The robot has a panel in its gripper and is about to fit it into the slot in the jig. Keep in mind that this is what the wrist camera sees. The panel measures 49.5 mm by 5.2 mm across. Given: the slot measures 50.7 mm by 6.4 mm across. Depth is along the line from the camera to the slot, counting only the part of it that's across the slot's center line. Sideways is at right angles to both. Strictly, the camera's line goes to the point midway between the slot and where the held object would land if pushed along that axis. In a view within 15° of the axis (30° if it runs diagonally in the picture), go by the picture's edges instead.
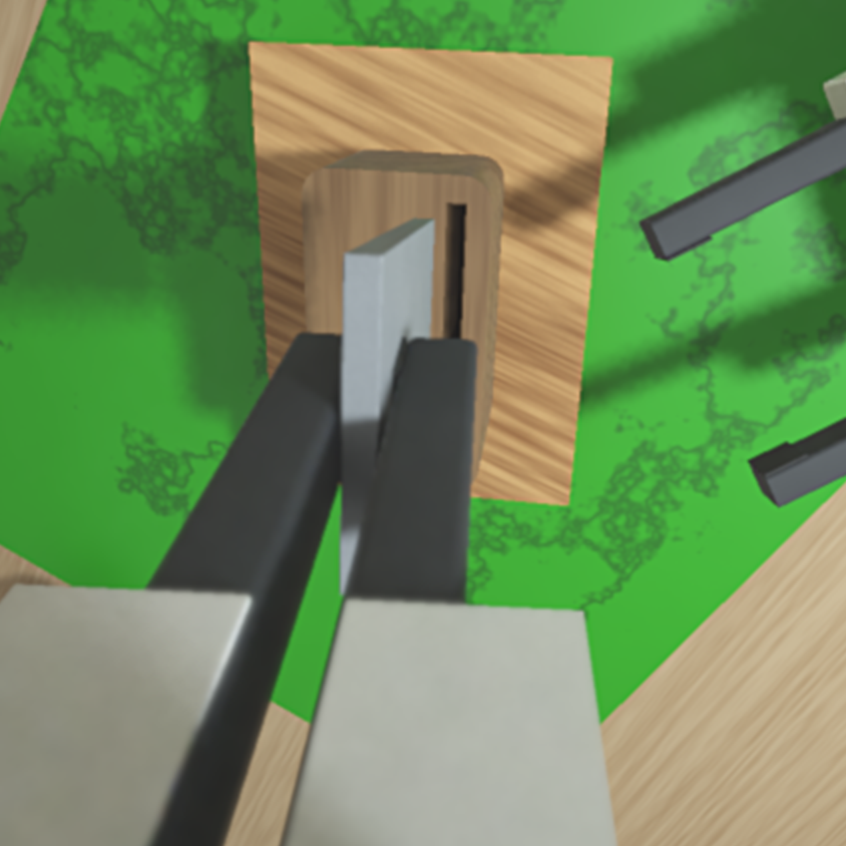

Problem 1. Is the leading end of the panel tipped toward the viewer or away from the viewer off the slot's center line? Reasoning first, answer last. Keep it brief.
If it were straight, the panel would be seen about 20° from end-on
It's seen about 11° from end-on
Its tail end leans 20 - 11 = 9° toward the viewer, so its leading end points away from the viewer
Answer: Away

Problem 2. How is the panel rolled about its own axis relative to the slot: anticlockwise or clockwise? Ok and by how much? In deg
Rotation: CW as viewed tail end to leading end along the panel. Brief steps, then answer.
Across its leading end, its midline runs from [410, 314] to [430, 315]
Matched to the slot, that would run from [410, 314] to [430, 315]
So it's rolled about 0°
Answer: 0°

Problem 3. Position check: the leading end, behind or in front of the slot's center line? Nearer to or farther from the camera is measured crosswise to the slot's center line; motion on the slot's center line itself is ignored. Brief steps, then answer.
Leading end at [420, 315], slot at [453, 284]
Gap along the axis ≈ 48.2 mm
Pushed straight in, it lands at [446, 270]
Its miss has a component of 8.5 px toward the viewer
Scale that way ≈ 3.05 px/mm
Offset = 8.5 / 3.05 = 2.8 mm
Answer: In front

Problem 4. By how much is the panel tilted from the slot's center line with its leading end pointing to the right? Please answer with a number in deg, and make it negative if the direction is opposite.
-1

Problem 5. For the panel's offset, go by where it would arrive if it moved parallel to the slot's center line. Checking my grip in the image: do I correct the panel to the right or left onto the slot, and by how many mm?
Right, 4.2 mm

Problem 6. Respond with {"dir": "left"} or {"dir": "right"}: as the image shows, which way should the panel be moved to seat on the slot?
{"dir": "right"}

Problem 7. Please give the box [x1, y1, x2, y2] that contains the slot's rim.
[441, 202, 467, 359]

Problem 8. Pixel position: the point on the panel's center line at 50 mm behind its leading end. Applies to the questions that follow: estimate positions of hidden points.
[399, 357]

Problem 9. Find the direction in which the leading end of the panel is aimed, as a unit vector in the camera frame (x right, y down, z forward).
[0.02, -0.24, 0.97]

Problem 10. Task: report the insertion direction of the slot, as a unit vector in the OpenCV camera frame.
[0.11, -0.36, 0.93]

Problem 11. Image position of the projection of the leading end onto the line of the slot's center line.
[430, 331]
